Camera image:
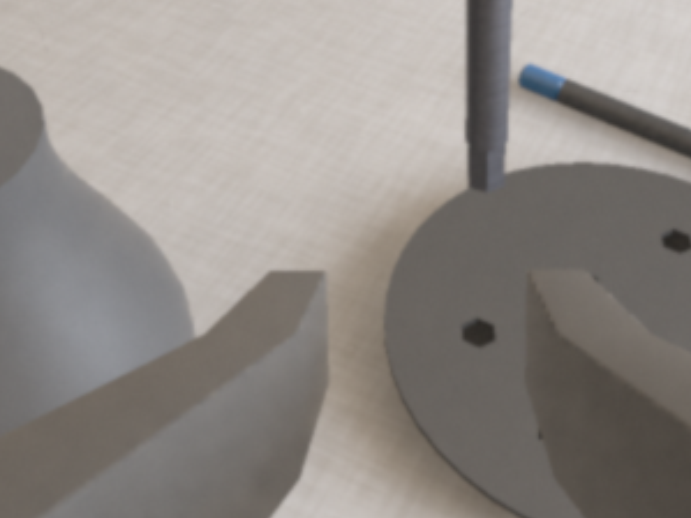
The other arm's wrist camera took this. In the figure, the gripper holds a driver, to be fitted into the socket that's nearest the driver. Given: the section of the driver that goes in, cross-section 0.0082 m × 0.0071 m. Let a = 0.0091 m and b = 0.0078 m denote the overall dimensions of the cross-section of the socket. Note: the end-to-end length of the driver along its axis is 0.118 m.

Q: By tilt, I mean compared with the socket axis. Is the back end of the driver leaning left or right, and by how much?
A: Left, 6°
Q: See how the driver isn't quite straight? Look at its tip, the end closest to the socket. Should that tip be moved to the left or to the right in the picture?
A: Left
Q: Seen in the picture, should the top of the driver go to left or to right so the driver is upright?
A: right
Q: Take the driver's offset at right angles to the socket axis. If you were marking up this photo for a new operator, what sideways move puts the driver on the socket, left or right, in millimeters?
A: Right, 3.2 mm
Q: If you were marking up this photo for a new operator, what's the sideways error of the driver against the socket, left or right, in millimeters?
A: Left, 3.2 mm
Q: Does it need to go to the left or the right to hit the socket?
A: right
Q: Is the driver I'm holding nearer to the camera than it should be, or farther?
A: It's nearer than it should be.
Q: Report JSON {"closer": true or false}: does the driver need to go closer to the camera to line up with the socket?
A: {"closer": false}
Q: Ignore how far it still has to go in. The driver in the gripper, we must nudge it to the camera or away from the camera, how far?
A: Away from the camera, 1.2 mm.
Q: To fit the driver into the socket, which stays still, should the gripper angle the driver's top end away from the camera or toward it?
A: Angle the top end 7 degrees toward the camera.
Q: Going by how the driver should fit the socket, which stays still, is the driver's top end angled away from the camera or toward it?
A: The top end is angled 7 degrees away from the camera.
